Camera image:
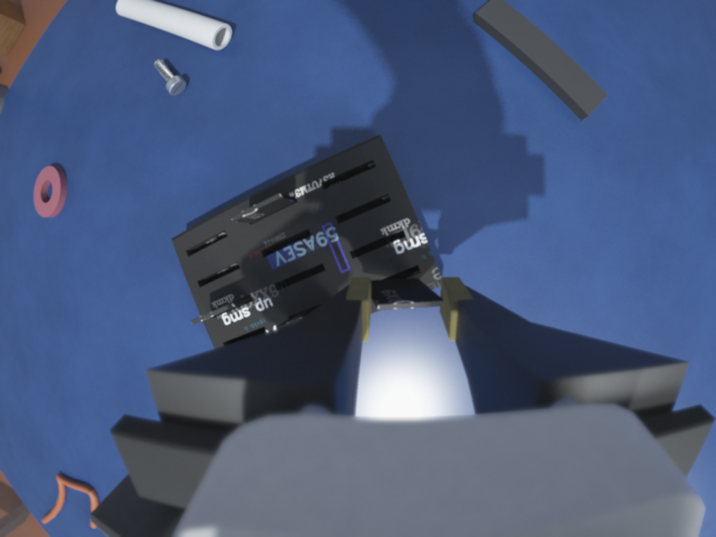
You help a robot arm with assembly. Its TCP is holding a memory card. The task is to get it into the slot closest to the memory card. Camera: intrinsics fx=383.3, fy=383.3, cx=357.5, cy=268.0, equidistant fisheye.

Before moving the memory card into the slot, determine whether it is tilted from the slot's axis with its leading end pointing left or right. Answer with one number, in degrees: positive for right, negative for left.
-17.2

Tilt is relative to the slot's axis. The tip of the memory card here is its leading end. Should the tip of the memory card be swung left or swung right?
It should be swung right.

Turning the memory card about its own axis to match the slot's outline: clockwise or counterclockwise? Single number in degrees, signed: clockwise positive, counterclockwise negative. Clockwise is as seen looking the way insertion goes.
-22.9

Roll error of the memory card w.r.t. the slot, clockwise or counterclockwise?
Clockwise

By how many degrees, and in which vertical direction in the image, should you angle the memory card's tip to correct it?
8.4° down

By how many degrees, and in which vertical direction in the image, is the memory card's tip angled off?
8.4° up

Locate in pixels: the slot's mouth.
(392,279)

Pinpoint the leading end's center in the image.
(390,281)

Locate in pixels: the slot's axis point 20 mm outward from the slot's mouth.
(389,285)

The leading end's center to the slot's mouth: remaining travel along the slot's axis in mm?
Hard to tell when looking along the axis: roughly 0 to 18 mm. A look from the side would settle it.

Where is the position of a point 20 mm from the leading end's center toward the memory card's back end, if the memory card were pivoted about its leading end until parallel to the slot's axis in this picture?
(387,287)

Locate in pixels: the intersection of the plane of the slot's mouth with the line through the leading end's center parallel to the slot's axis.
(391,280)

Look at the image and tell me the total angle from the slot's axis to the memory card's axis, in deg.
19.2°
